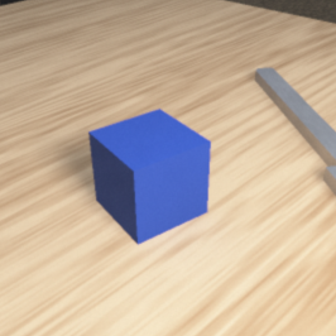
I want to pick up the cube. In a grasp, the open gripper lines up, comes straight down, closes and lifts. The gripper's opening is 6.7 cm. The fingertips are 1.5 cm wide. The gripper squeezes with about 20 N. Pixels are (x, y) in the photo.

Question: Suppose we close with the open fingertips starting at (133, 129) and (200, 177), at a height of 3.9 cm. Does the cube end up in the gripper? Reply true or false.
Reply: true
